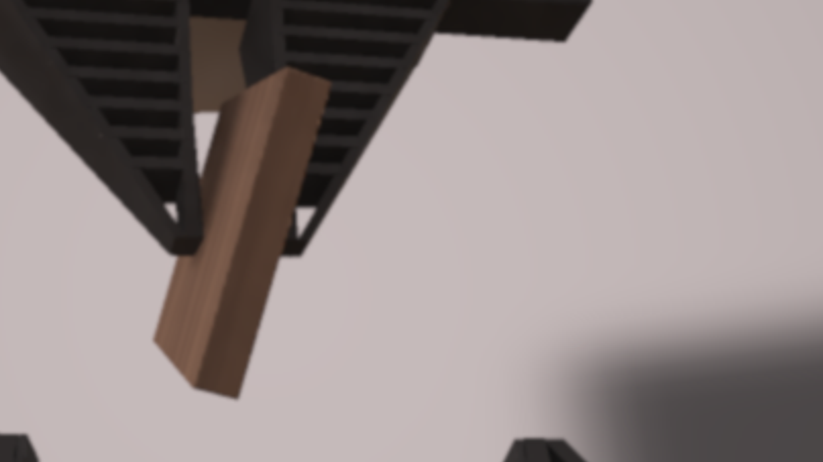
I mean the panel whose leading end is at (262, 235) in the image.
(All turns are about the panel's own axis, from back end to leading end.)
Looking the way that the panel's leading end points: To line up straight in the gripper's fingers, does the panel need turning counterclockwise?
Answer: no
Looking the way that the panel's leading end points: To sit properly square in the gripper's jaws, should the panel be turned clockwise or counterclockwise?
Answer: clockwise
